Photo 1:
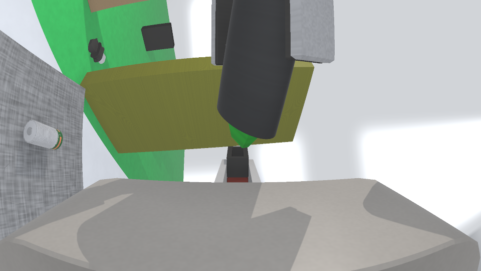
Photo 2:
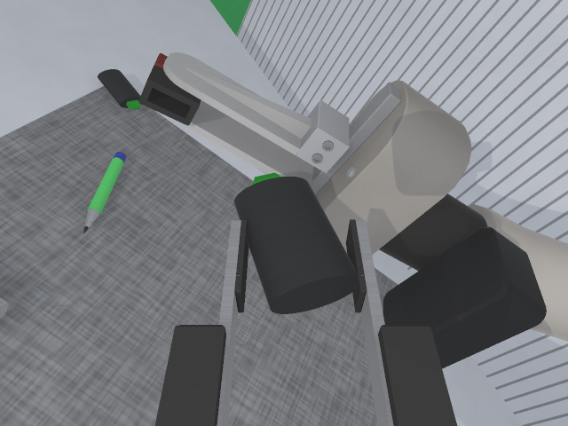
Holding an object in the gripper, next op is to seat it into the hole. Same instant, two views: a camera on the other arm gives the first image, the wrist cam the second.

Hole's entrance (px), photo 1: (237, 151)
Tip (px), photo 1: (239, 141)
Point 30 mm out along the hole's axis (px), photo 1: (237, 100)
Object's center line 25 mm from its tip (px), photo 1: (252, 79)
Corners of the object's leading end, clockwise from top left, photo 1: (231, 136), (237, 135), (248, 147), (242, 148)
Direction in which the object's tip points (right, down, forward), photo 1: [-0.17, 0.86, 0.49]
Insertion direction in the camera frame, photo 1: [0.00, 0.97, 0.24]
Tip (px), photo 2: (264, 177)
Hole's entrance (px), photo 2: (169, 103)
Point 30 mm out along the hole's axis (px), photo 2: (152, 149)
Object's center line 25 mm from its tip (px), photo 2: (283, 219)
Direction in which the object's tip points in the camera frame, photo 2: [-0.31, -0.69, 0.66]
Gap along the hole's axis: 19.1 mm
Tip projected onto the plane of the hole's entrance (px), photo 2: (266, 148)
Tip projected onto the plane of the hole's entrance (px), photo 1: (239, 186)

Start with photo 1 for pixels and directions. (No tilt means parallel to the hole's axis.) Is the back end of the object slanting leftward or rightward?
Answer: It slants rightward.

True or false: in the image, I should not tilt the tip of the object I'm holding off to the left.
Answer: True

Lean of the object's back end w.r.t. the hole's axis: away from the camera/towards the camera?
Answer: Towards

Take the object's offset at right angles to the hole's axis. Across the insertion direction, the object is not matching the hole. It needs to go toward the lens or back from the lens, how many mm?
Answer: Back from the lens, 44.6 mm.

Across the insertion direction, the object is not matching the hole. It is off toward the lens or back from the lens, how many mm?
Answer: Toward the lens, 44.6 mm.

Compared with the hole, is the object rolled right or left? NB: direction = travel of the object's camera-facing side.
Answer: Right

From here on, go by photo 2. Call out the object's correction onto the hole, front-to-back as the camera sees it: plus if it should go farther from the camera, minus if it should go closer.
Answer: -11.8 mm

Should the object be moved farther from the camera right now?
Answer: No
